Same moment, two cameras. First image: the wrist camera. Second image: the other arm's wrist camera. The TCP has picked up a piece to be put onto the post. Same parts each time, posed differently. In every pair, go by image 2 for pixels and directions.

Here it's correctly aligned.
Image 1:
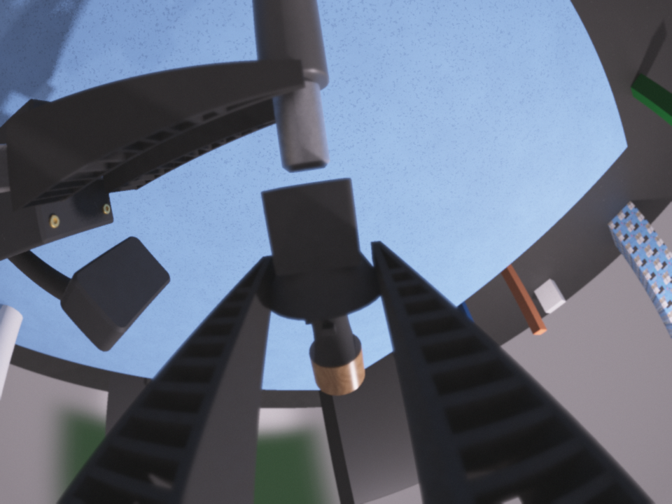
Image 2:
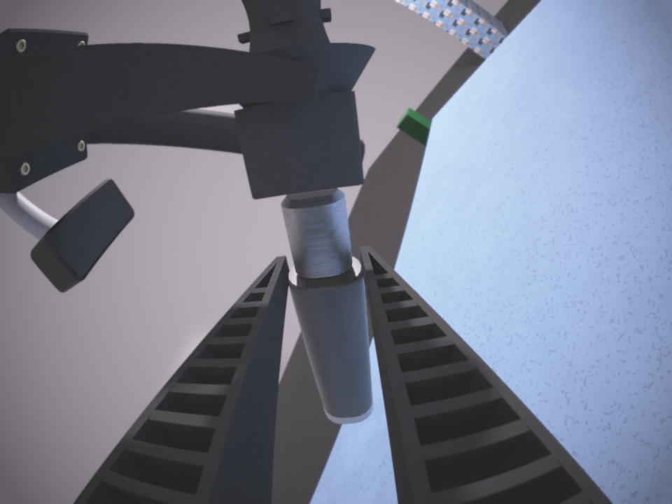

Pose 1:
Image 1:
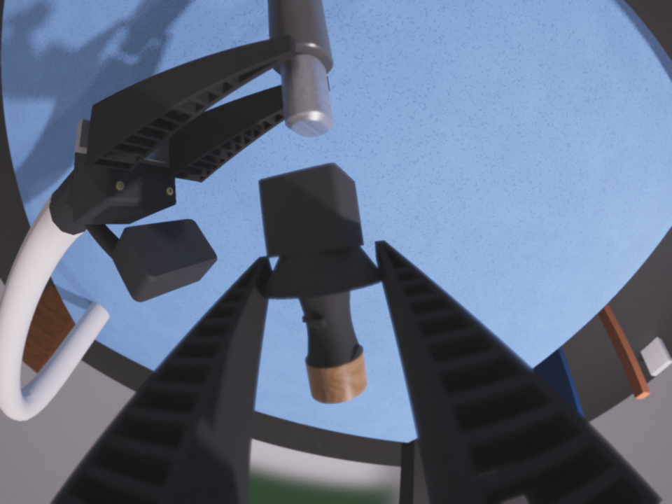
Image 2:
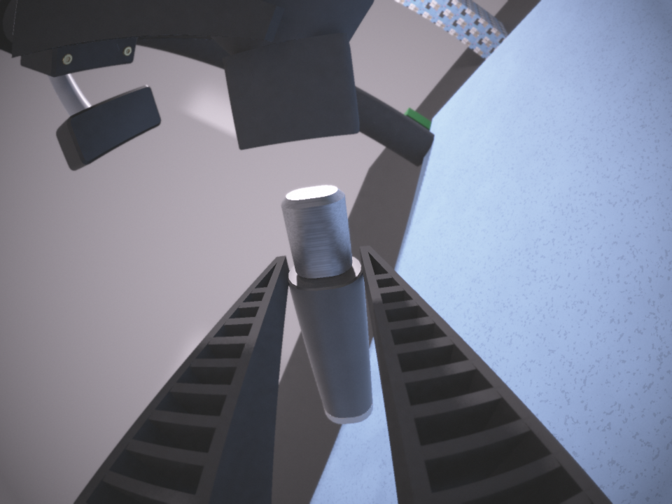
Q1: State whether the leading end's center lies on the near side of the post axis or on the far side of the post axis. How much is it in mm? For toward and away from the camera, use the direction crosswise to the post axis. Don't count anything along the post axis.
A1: Near side, 2.8 mm
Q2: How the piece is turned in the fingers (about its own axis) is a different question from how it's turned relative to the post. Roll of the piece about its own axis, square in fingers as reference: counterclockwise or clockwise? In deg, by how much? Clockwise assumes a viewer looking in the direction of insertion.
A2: Counterclockwise, 14°
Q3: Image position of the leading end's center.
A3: [304, 134]
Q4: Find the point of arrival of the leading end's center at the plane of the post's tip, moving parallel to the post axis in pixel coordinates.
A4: [314, 194]
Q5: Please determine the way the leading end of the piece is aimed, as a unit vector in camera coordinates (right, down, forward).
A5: [0.12, 0.86, 0.49]

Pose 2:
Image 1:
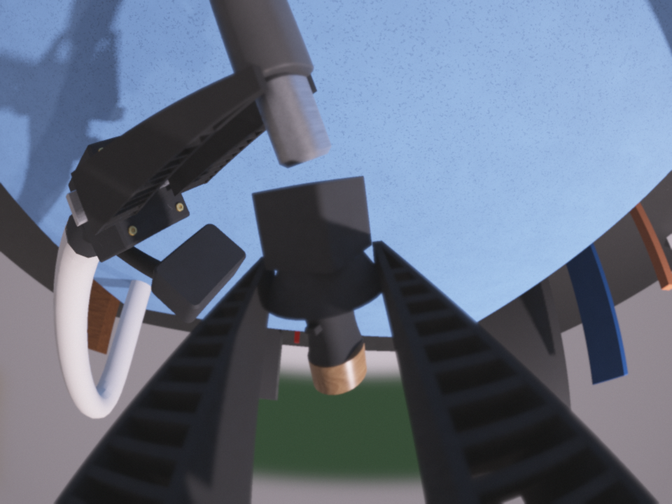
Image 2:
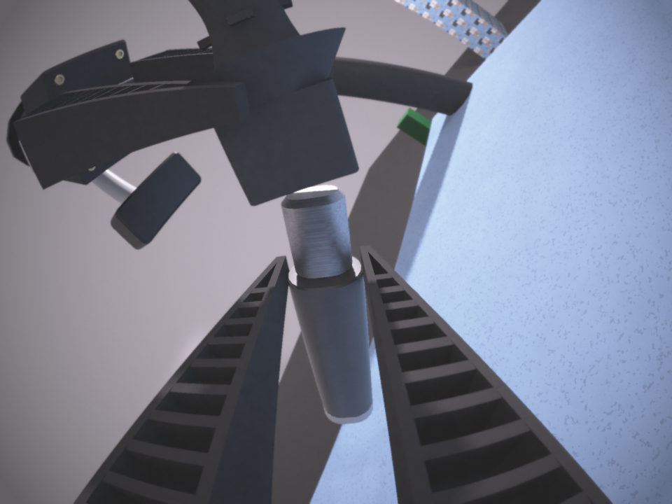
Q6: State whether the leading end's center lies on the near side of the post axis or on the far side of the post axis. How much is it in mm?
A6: Near side, 1.1 mm
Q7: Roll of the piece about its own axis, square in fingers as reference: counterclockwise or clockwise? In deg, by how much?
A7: Counterclockwise, 29°
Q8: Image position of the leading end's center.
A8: [303, 172]
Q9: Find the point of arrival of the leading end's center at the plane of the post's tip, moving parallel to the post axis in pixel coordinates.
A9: [306, 194]
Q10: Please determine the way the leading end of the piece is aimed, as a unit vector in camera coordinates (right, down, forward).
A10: [0.28, 0.75, 0.60]

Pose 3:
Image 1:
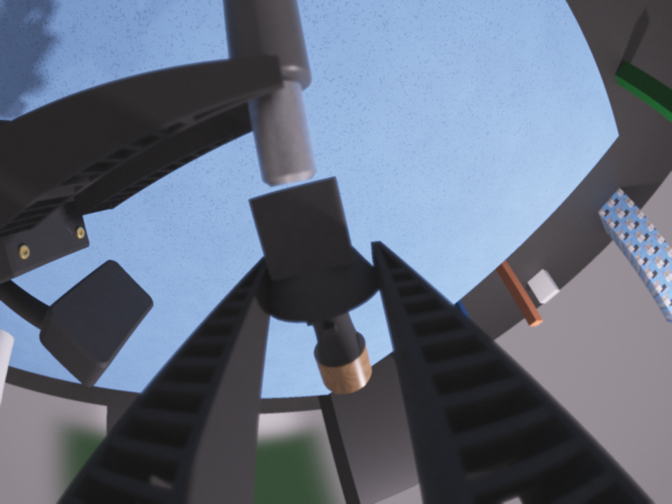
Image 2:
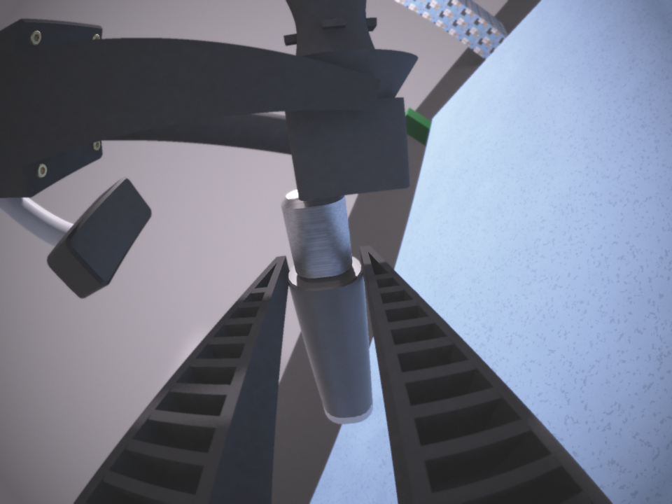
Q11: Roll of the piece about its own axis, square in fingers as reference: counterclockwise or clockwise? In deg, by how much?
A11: 0°
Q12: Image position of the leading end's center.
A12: [350, 183]
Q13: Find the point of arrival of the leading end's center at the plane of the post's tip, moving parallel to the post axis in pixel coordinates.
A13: [351, 187]
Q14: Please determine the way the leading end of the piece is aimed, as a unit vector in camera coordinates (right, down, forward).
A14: [0.12, 0.89, 0.45]
